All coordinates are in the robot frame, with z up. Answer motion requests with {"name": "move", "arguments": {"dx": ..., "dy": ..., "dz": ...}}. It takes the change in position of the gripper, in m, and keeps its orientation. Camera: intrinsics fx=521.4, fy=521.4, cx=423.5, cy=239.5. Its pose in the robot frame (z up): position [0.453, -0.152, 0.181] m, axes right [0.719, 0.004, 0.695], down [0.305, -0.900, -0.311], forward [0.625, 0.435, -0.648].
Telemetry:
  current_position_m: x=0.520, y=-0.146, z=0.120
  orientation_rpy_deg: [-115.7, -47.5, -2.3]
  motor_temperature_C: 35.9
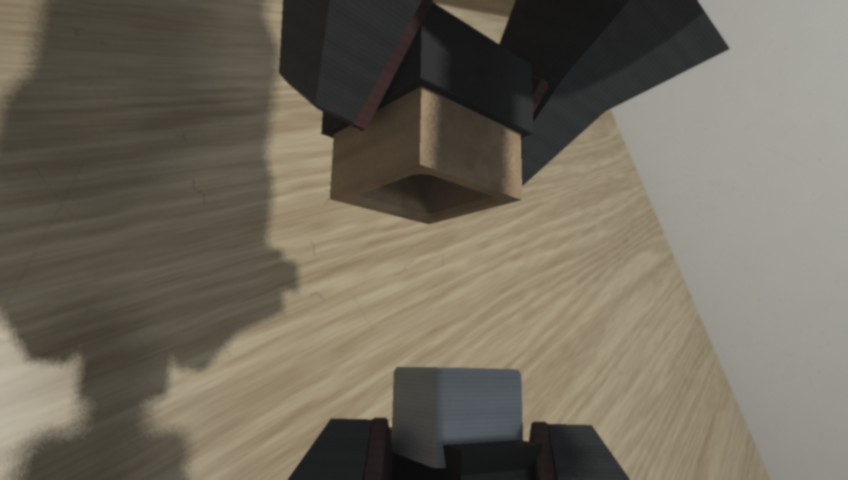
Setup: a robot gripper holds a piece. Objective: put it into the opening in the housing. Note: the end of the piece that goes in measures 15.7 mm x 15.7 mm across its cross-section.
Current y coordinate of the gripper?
-0.146 m
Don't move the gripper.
{"name": "move", "arguments": {"dx": 0.000, "dy": 0.000, "dz": 0.000}}
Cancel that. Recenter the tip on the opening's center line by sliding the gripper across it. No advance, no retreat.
{"name": "move", "arguments": {"dx": -0.009, "dy": -0.002, "dz": 0.001}}
